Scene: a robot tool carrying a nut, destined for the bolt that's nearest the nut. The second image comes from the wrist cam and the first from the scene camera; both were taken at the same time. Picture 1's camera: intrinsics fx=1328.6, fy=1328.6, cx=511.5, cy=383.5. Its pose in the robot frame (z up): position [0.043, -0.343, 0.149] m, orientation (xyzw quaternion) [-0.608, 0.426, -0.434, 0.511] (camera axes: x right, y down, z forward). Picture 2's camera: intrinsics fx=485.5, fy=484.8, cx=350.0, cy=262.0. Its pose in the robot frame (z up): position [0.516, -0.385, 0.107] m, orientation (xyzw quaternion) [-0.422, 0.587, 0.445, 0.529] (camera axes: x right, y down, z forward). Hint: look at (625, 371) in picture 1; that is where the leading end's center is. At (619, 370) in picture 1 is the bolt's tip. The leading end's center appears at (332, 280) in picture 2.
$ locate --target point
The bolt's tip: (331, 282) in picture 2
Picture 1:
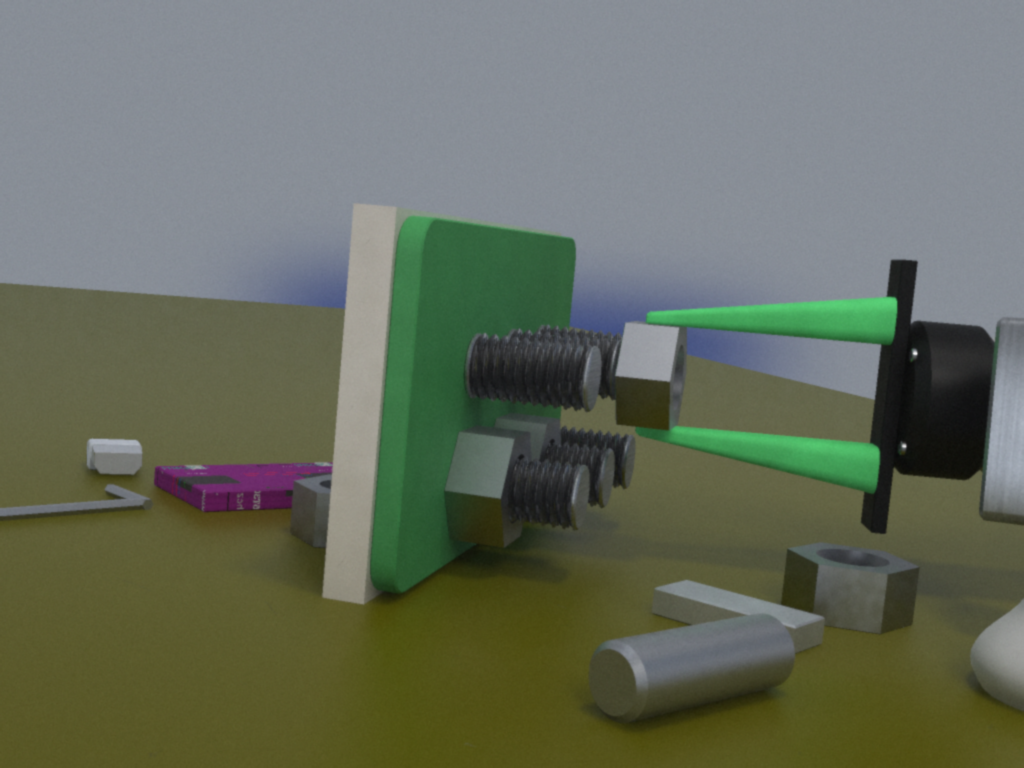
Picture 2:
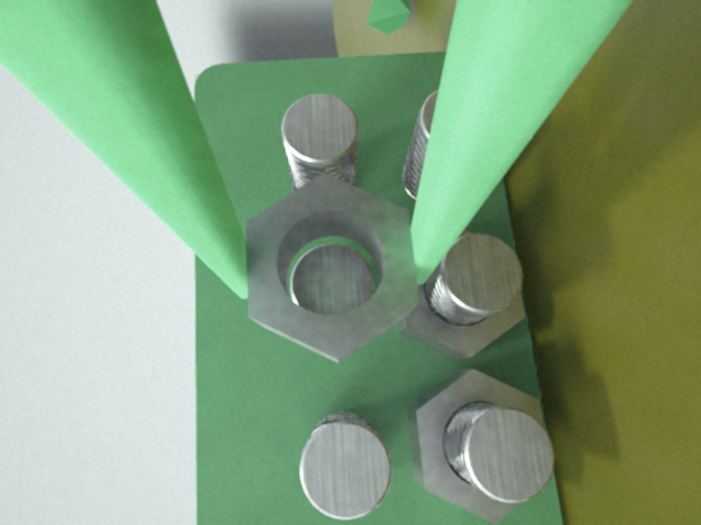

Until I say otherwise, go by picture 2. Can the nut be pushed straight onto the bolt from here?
Yes. It's lined up and straight, so slide it straight on.
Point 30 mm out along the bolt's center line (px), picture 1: (697, 379)
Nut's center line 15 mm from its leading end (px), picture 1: (664, 375)
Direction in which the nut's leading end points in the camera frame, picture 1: [-0.96, -0.10, 0.25]
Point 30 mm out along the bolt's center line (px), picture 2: (330, 254)
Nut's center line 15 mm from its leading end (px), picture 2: (331, 267)
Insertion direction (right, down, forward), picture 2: [-0.03, 0.25, 0.97]
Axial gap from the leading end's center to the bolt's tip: 2.3 mm
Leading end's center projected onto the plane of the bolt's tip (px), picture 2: (332, 282)
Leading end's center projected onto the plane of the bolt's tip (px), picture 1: (619, 371)
